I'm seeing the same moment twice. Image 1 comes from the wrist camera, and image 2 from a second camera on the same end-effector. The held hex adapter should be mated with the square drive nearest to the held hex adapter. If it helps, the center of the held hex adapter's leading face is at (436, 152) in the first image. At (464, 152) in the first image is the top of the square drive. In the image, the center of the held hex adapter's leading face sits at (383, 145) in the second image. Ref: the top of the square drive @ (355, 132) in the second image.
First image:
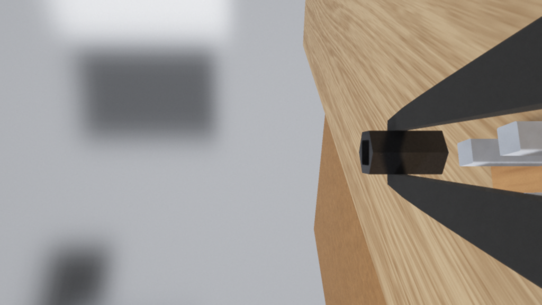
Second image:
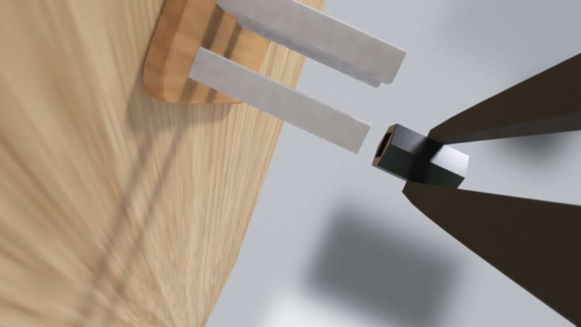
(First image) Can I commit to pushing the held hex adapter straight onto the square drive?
No. Twist the held hex adapter 10° counterclockwise, as seen from its tail end. Then push it straight on.
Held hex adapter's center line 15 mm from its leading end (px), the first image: (398, 152)
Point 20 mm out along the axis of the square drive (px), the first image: (414, 152)
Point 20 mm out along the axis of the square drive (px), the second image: (405, 154)
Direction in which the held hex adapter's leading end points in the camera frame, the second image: [-0.91, -0.42, 0.01]
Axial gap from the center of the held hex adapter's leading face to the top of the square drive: 11.2 mm
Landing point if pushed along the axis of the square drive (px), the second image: (355, 132)
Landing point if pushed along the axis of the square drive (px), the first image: (465, 152)

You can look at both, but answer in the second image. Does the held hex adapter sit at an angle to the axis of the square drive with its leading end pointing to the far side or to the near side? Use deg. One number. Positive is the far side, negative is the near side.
0
